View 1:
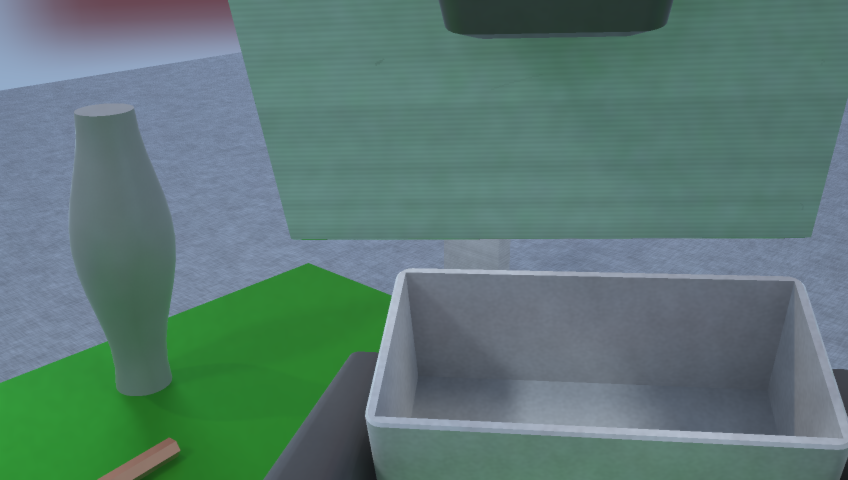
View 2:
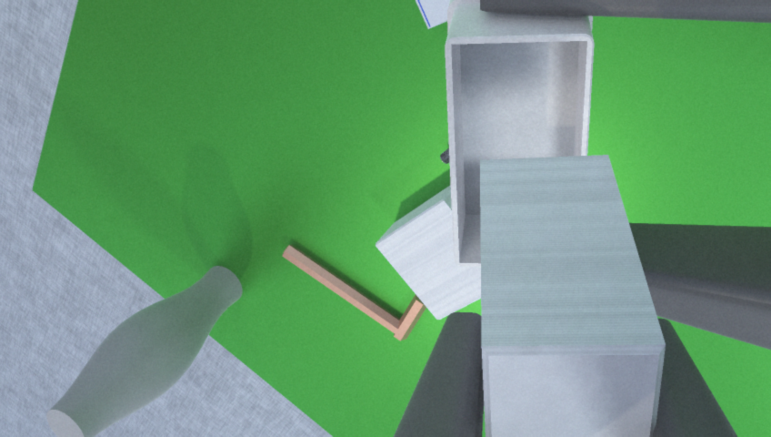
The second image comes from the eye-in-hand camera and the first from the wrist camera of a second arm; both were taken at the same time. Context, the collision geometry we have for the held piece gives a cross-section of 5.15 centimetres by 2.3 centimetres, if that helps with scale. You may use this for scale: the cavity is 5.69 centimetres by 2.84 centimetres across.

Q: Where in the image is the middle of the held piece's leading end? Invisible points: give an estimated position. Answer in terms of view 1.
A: (540, 175)

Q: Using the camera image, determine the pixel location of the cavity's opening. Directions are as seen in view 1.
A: (596, 344)

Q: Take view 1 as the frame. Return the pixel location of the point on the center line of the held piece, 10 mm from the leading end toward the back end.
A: (539, 98)

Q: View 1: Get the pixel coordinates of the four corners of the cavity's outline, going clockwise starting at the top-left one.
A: (405, 272), (794, 281), (843, 438), (374, 416)

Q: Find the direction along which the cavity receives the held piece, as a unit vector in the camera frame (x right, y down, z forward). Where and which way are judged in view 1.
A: [0.08, 0.78, 0.62]

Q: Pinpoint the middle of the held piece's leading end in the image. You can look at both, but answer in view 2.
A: (541, 269)

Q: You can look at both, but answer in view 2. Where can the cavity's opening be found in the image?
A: (517, 162)

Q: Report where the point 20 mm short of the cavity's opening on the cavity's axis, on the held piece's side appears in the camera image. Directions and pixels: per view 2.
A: (516, 207)

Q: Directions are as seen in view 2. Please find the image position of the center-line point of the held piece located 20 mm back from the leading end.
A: (549, 335)

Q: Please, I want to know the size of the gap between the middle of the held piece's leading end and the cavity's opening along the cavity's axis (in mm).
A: 31.4

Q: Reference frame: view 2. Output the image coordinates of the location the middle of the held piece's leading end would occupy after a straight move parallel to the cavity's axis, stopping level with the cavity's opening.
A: (539, 191)

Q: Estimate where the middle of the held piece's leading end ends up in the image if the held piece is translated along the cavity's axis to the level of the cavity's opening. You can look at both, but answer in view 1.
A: (539, 370)

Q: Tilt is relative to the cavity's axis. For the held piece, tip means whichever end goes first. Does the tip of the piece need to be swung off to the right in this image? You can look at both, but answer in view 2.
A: Yes.

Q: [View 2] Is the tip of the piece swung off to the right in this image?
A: No.

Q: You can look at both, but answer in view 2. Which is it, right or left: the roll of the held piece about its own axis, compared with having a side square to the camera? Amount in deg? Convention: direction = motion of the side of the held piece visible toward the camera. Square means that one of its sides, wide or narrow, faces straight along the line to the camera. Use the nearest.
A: 6° right

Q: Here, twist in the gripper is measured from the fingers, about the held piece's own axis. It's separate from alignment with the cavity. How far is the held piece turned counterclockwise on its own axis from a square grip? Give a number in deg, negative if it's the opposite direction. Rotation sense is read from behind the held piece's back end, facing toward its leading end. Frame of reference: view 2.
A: 1

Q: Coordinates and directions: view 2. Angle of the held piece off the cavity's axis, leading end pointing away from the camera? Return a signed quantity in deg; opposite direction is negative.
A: -1

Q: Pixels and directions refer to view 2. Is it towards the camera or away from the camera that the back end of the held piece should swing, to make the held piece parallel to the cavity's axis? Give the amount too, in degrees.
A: 1° towards

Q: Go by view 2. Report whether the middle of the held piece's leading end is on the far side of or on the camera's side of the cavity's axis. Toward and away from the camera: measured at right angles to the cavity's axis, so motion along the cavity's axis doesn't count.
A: Far side

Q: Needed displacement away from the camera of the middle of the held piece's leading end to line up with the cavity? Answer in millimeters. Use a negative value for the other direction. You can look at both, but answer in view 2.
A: -7.7

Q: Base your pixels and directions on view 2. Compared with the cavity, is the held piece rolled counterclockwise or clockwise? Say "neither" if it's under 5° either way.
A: neither

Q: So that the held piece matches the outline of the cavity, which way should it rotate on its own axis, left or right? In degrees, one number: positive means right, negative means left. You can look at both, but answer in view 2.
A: 1
